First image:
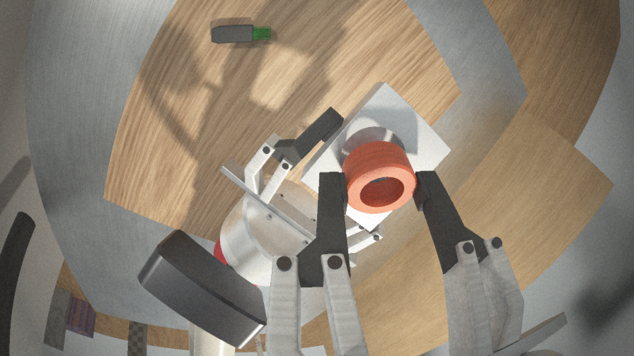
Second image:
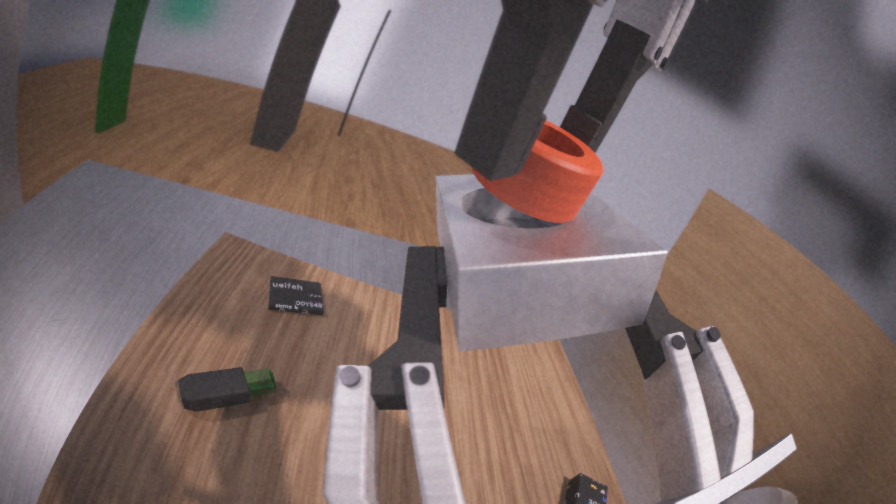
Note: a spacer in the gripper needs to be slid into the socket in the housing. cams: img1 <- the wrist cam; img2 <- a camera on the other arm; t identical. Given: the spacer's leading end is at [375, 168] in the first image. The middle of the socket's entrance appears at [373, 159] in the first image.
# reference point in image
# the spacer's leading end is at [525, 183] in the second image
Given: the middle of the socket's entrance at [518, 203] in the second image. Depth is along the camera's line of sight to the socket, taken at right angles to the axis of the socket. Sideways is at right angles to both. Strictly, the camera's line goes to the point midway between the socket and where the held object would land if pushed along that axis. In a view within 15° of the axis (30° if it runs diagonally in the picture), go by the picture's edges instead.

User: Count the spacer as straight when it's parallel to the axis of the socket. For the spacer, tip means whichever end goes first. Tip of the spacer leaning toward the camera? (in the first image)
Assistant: Yes

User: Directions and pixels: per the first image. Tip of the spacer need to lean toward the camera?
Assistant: No

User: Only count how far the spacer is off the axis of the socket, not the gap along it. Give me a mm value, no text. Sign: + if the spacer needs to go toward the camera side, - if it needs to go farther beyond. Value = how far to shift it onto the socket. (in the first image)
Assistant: 2
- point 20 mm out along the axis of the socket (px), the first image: [381, 174]
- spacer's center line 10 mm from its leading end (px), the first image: [379, 183]
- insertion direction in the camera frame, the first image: [0.06, -0.38, 0.92]
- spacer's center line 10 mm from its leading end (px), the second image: [541, 153]
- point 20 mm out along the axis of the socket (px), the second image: [522, 133]
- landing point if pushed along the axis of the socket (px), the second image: [524, 205]
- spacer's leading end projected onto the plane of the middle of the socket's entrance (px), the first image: [373, 164]

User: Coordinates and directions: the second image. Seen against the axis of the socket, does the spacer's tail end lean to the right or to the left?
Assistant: right
